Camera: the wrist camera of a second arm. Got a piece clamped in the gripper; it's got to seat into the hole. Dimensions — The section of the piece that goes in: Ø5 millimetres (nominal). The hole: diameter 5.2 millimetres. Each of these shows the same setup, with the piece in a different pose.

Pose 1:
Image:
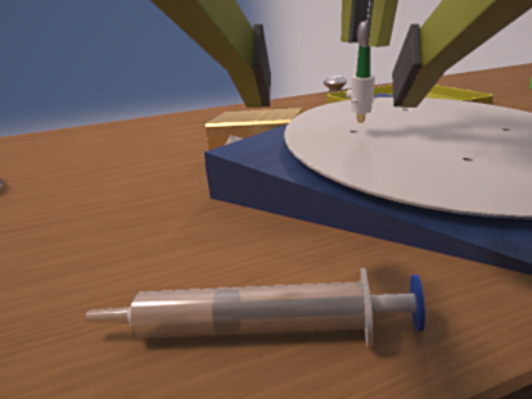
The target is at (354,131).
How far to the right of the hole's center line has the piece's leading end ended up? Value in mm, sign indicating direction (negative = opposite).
3
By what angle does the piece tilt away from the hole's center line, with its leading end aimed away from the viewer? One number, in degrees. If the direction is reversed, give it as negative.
1
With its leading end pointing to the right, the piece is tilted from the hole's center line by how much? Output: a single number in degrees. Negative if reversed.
2
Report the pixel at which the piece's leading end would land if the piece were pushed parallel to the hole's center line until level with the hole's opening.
(359,133)
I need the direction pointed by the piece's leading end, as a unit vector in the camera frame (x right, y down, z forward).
[0.00, 0.89, 0.45]
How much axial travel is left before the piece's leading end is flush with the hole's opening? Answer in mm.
7 mm

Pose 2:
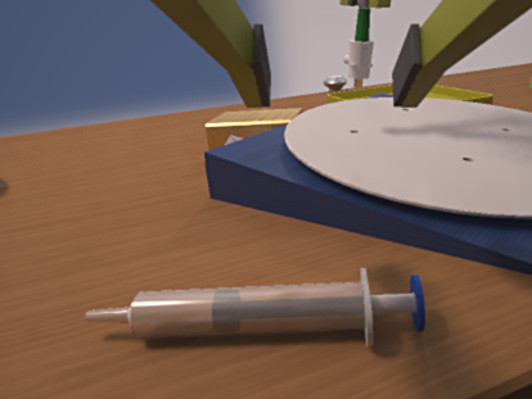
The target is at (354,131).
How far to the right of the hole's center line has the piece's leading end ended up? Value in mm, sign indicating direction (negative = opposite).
0
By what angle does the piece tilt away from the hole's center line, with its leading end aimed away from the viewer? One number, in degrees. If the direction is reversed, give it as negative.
0
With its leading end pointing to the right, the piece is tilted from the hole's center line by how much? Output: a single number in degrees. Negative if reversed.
0
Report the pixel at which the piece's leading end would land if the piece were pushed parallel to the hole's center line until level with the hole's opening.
(354,131)
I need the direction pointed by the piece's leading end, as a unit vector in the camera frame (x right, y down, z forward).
[-0.03, 0.90, 0.44]
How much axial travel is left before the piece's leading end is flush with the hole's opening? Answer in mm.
24 mm

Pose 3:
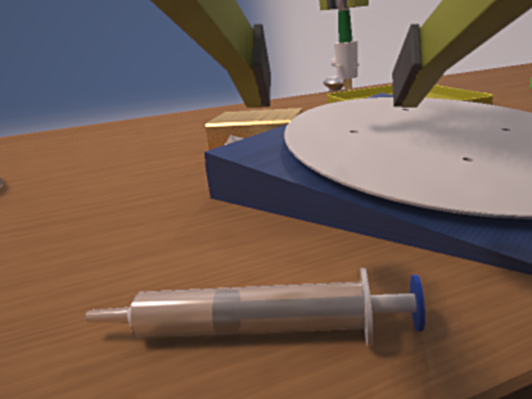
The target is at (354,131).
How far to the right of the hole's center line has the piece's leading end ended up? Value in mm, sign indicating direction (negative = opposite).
-5
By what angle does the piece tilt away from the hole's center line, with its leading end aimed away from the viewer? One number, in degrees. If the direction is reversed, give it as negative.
-4
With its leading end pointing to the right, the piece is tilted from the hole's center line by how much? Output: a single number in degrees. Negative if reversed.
7
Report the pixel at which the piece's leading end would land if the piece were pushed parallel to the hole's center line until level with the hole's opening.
(345,129)
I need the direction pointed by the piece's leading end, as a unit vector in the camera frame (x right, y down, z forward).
[0.09, 0.92, 0.37]
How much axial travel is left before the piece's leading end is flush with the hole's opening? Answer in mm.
23 mm

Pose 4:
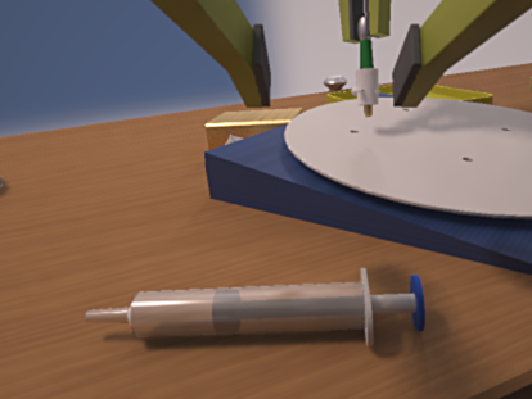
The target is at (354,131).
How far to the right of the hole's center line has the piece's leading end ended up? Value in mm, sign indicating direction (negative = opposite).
7
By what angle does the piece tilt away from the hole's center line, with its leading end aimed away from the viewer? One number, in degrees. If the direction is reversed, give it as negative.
-18
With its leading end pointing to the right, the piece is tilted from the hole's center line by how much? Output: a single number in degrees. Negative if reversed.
7
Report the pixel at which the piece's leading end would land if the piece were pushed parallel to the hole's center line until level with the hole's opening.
(366,134)
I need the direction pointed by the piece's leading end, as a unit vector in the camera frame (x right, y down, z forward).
[0.05, 0.99, 0.12]
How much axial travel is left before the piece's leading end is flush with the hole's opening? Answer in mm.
10 mm

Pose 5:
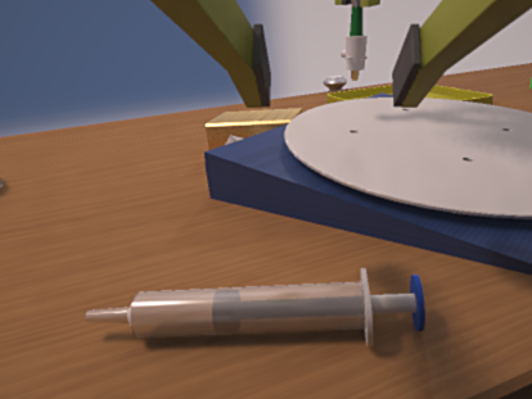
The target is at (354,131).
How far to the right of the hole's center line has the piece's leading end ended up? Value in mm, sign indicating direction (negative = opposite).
-2
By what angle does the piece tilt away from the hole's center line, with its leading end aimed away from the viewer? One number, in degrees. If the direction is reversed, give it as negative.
-2
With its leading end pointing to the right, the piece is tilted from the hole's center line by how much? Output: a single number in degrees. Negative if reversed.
2
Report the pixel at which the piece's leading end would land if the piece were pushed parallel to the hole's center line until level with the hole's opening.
(351,118)
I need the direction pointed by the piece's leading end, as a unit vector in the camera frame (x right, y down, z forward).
[0.01, 0.91, 0.41]
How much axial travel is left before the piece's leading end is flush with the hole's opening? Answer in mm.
24 mm

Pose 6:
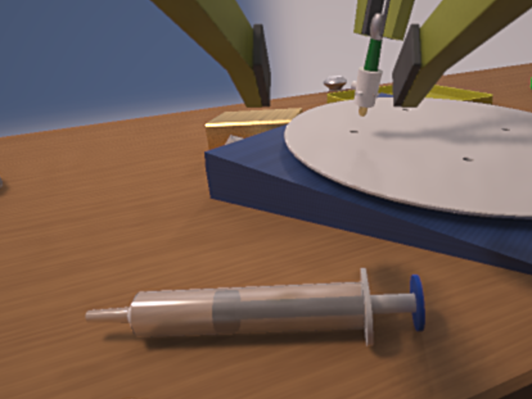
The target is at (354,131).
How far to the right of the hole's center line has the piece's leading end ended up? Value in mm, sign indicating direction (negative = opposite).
4
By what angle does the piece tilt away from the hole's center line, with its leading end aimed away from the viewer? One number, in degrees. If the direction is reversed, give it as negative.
4
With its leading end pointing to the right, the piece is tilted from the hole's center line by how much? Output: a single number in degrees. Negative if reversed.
-5
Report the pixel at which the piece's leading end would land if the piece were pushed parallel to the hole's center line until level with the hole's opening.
(360,134)
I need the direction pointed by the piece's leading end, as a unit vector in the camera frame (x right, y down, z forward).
[-0.12, 0.86, 0.50]
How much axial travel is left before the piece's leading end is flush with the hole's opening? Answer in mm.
11 mm

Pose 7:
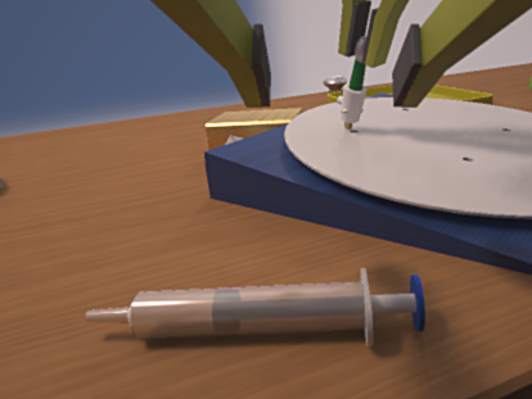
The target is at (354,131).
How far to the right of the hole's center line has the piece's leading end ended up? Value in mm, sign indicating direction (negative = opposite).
-4
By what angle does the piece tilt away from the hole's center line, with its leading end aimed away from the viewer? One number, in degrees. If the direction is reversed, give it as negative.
12
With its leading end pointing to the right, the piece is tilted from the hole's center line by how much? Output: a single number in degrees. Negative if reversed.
-6
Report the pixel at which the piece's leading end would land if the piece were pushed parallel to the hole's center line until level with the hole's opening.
(347,129)
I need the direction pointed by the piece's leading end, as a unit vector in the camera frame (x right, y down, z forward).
[-0.12, 0.77, 0.62]
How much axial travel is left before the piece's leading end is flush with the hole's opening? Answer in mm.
1 mm
